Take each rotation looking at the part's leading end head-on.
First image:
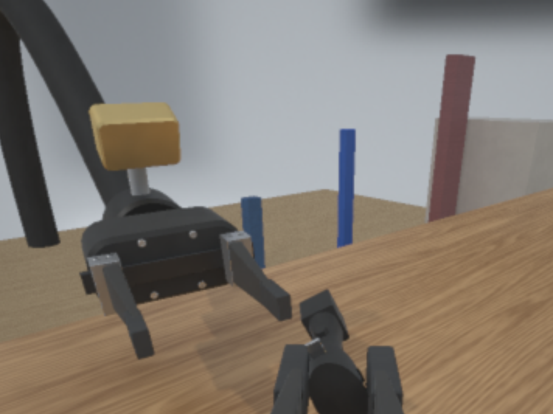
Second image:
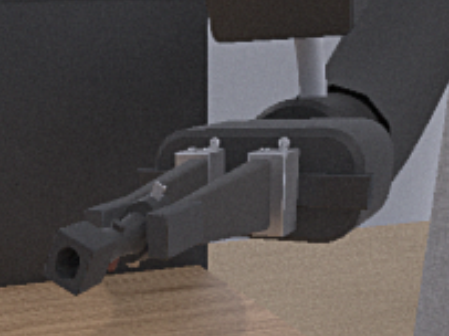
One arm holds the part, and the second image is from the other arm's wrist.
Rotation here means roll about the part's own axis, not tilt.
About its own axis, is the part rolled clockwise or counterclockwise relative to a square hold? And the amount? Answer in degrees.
26° clockwise
